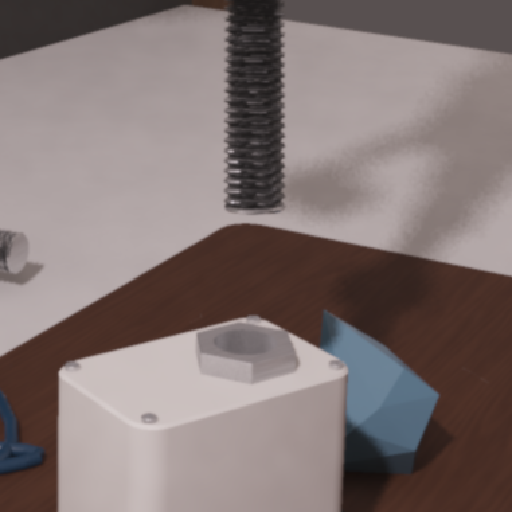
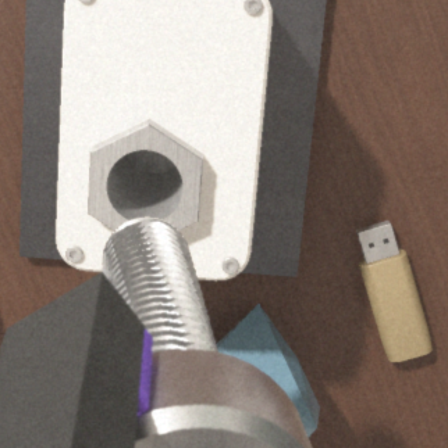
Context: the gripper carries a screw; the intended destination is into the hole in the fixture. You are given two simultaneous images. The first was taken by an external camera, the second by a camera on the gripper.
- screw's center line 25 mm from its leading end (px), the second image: (153, 305)
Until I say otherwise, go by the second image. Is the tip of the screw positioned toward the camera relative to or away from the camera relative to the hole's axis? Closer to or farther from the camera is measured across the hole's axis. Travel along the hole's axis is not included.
away
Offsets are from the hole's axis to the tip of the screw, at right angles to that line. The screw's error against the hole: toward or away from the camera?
Away
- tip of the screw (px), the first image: (254, 209)
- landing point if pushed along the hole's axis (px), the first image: (250, 336)
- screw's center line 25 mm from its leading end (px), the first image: (254, 131)
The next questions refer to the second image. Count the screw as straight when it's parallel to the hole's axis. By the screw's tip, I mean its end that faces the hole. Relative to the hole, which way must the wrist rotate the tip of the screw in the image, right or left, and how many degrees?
Right, 7.7 degrees
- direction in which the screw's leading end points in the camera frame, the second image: [-0.08, -0.32, 0.94]
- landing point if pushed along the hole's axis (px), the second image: (155, 203)
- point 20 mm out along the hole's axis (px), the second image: (139, 208)
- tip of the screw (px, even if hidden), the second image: (145, 256)
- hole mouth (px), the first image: (245, 342)
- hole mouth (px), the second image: (144, 187)
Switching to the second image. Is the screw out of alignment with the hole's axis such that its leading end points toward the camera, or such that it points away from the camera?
toward
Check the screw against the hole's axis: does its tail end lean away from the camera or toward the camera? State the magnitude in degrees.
2.4 degrees away
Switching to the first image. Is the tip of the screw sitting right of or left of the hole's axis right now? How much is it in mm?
1.4 mm right
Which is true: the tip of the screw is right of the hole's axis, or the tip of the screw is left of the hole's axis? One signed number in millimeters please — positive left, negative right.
-1.4
